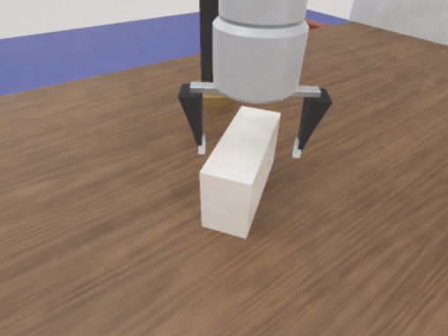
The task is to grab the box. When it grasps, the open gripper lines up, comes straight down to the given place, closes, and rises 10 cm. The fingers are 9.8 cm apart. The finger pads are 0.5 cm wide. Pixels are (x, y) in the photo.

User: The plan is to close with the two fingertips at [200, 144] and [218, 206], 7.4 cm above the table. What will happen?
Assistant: It slips out as the fingers close.
